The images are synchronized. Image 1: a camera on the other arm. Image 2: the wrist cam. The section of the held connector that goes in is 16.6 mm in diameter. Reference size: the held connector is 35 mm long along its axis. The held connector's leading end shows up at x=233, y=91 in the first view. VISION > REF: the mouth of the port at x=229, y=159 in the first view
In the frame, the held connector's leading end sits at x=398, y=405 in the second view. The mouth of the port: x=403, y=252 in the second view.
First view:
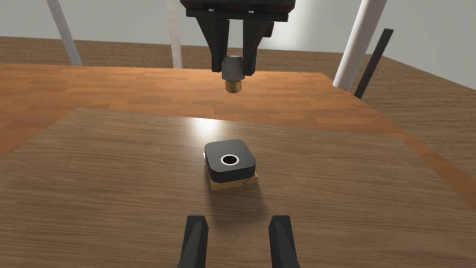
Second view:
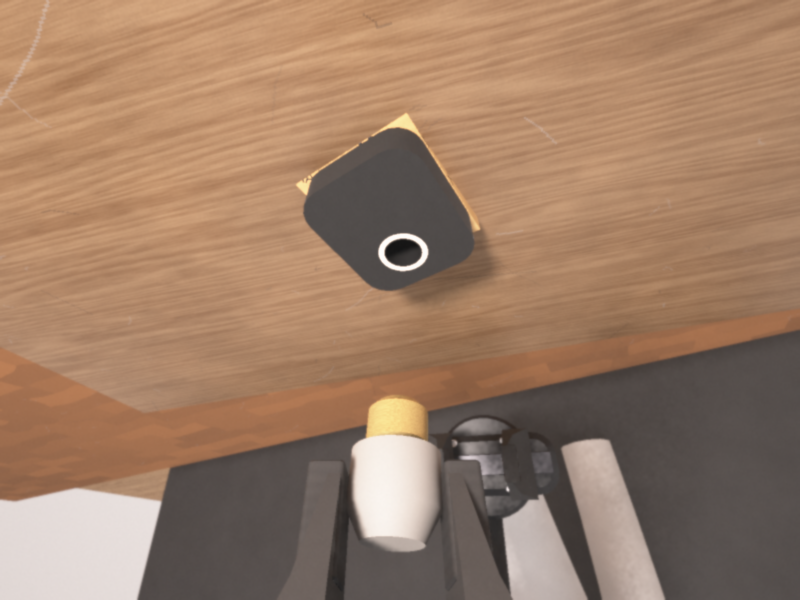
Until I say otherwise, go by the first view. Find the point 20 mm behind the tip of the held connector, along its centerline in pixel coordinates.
x=233, y=71
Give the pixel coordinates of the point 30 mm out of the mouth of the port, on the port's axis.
x=230, y=137
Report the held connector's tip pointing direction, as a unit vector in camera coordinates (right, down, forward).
[-0.01, 0.89, 0.46]
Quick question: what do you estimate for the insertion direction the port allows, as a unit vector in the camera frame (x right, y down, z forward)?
[-0.04, 0.88, 0.48]
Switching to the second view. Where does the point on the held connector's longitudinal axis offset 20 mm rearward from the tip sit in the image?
x=395, y=477
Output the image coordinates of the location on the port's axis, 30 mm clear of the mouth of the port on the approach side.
x=403, y=304
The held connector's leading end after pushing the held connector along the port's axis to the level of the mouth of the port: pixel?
x=399, y=231
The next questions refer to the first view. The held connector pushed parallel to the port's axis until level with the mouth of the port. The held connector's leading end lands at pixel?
x=231, y=153
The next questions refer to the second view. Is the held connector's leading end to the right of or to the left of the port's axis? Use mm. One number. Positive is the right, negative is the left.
-2
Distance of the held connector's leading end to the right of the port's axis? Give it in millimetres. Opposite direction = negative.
-2
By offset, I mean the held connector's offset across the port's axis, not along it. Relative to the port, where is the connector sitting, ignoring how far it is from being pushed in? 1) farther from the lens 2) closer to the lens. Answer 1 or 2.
2
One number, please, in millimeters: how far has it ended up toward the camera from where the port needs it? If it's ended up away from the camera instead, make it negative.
+12 mm
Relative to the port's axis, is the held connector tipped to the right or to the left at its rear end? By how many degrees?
2.3° left
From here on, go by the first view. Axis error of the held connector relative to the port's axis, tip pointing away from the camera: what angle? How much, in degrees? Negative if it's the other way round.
-1.2
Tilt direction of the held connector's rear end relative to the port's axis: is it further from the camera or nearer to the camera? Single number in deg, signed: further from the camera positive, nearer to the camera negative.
+1.2
